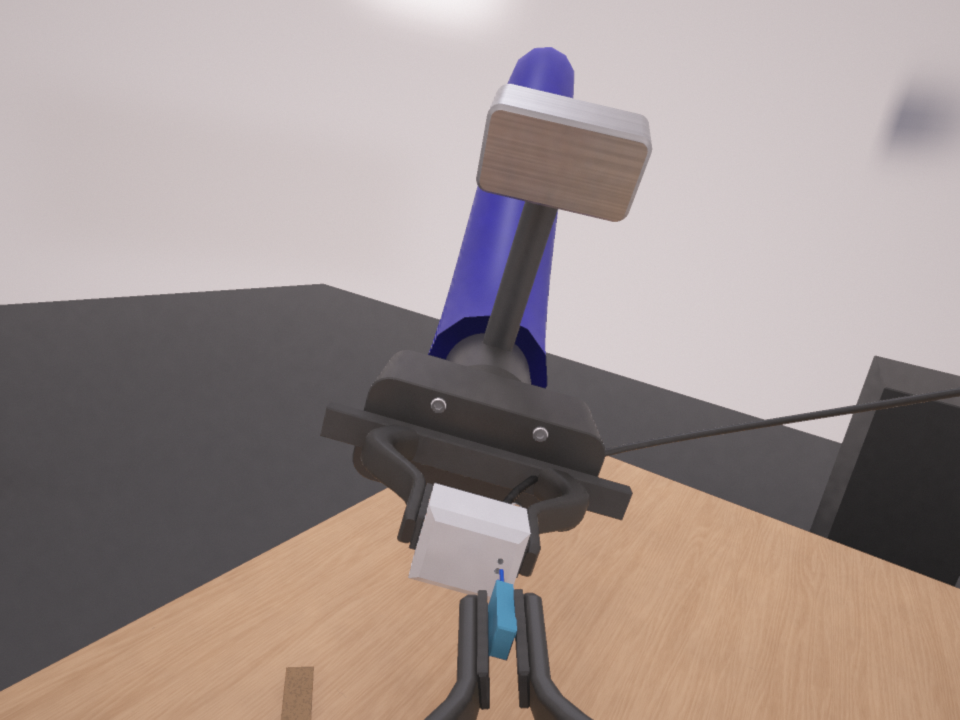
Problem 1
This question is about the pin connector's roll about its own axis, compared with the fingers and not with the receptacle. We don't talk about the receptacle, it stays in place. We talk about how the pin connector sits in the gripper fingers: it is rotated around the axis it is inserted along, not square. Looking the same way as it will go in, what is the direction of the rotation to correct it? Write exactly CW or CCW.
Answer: CCW

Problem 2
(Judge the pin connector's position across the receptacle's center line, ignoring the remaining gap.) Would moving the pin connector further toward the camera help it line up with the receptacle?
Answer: No

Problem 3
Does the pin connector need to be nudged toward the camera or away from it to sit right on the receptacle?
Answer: Away from it
